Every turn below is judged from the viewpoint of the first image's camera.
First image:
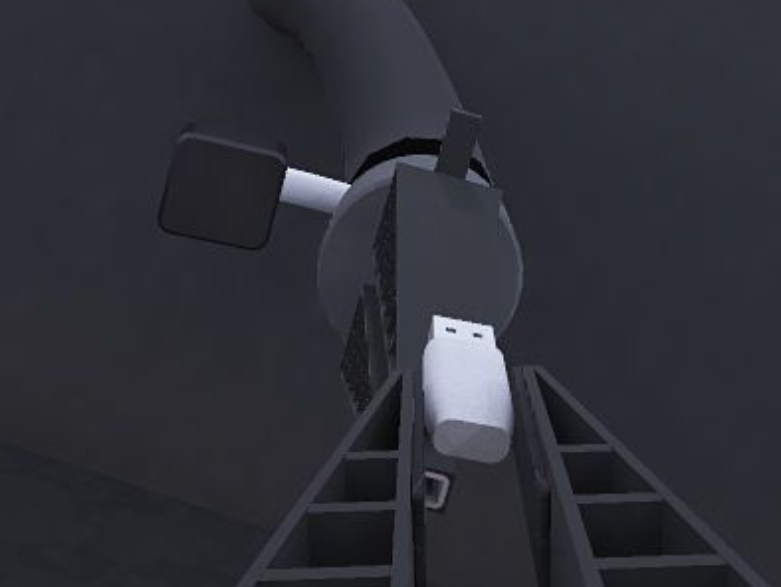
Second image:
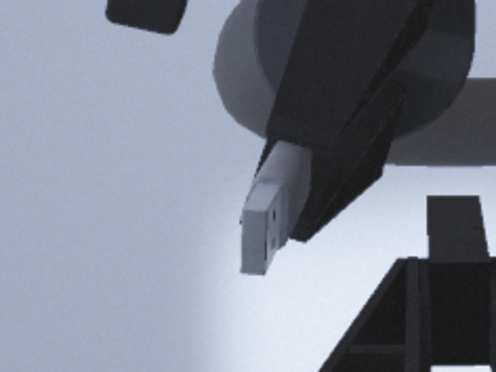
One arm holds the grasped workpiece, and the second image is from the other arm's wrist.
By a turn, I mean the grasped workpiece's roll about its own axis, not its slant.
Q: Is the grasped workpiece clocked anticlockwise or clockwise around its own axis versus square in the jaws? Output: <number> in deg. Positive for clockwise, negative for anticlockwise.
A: 13
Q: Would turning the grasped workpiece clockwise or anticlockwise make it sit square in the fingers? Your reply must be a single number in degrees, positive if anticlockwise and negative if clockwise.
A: 13
